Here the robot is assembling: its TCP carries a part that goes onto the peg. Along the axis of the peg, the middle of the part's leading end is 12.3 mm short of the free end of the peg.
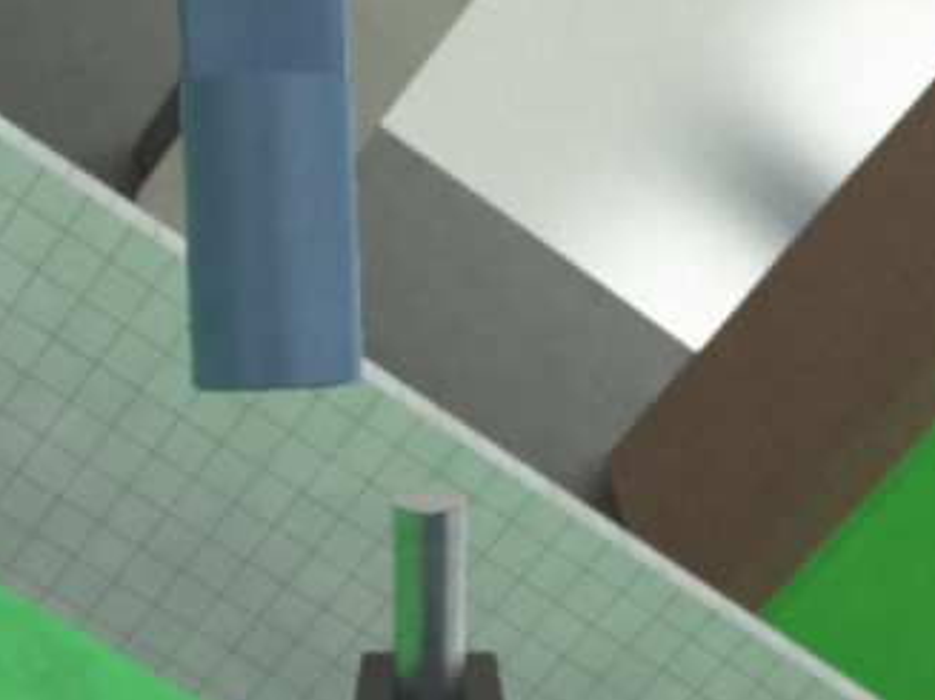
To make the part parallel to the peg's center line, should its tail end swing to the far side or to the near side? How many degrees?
Near side, 14°
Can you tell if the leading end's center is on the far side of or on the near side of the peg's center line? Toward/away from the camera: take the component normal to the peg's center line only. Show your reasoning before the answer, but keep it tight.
Leading end at x=277, y=386, peg at x=428, y=498
Gap along the axis ≈ 12.3 mm
Pushed straight on, it lands at x=281, y=561
Its miss has a component of 60.3 px to the near side
Scale that way ≈ 5.5 px/mm
Offset = 60.3 / 5.5 = 11.0 mm
=> Near side
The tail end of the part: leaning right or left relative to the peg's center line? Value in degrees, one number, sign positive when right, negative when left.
-2
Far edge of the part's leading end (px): x=282, y=381
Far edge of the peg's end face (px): x=427, y=485
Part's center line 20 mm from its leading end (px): x=265, y=77
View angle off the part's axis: 87°
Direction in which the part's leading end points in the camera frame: [0.04, 1.00, 0.00]
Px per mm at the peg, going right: 13.6
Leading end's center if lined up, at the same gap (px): x=428, y=338
